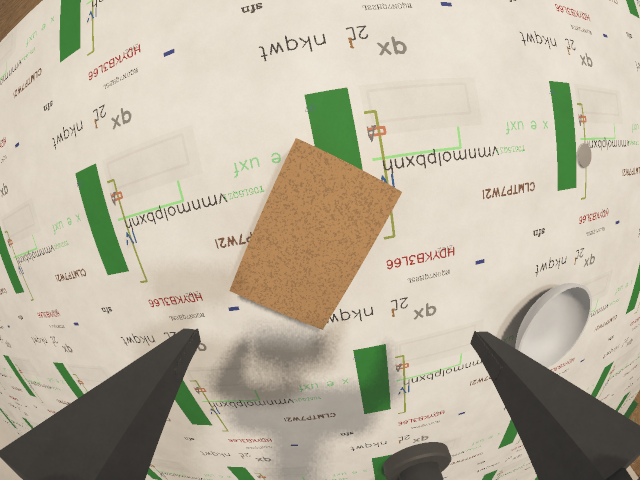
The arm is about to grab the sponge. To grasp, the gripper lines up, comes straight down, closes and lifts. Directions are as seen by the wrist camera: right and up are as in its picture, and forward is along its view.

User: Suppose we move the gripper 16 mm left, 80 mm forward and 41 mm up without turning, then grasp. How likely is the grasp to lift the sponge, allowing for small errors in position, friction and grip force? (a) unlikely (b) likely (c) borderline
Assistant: b

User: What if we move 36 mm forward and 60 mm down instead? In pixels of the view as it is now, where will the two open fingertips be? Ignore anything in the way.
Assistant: [237, 416] and [426, 415]

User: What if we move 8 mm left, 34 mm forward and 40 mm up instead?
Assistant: [209, 231] and [427, 237]

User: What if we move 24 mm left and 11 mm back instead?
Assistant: [131, 335] and [425, 351]

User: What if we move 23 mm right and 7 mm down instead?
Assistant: [260, 356] and [513, 345]

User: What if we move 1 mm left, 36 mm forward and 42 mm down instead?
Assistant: [231, 389] and [429, 389]

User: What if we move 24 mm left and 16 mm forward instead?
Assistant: [166, 319] and [406, 330]

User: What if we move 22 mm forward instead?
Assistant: [218, 319] and [449, 322]
